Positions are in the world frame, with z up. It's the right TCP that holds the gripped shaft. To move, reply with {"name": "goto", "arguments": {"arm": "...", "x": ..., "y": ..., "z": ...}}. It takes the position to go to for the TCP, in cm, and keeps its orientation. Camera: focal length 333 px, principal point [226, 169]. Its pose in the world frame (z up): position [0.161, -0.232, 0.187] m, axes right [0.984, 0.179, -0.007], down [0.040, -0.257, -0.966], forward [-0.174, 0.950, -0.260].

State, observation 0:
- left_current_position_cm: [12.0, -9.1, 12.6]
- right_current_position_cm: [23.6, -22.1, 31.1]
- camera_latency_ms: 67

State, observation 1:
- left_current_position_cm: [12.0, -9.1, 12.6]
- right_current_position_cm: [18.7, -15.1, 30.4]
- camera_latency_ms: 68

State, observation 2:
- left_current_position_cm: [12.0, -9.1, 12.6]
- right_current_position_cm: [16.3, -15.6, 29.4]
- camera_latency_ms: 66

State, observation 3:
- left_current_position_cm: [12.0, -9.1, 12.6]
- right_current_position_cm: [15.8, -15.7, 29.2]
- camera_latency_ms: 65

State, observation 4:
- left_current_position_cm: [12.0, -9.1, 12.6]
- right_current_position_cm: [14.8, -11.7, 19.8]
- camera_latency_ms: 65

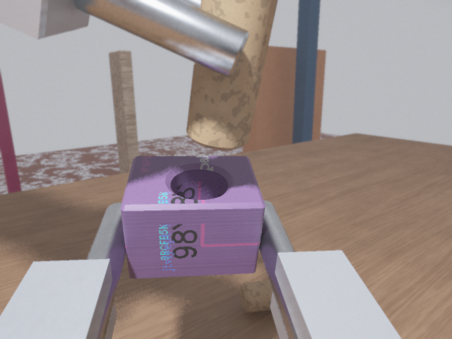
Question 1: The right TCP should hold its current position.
{"name": "goto", "arguments": {"arm": "right", "x": 14.8, "y": -11.7, "z": 19.8}}
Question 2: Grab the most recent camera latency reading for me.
65 ms
